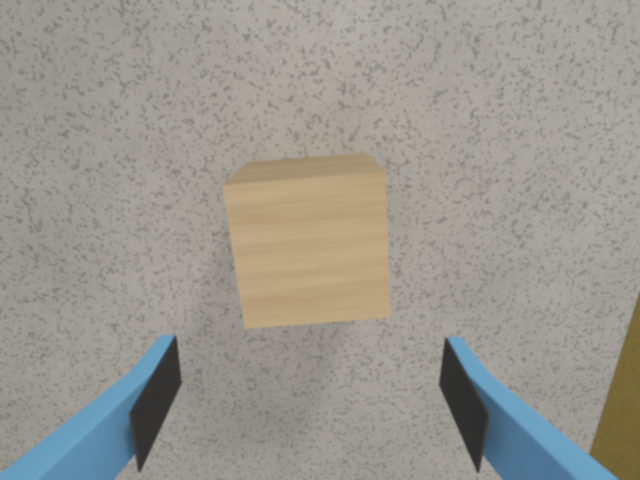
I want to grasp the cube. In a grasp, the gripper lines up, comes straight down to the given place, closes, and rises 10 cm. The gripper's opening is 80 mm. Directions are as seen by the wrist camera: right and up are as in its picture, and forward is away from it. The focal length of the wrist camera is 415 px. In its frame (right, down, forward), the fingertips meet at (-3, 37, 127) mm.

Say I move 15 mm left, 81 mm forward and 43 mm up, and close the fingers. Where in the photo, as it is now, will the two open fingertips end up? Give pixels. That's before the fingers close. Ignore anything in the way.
(204, 226) and (364, 228)

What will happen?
A finger hits the cube on the way in.

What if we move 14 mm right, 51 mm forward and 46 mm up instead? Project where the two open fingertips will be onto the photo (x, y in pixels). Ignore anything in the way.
(252, 218) and (438, 220)

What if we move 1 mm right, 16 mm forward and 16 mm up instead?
(197, 300) and (429, 302)

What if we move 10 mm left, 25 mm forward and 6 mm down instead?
(175, 356) and (393, 358)

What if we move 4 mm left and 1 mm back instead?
(166, 360) and (429, 361)
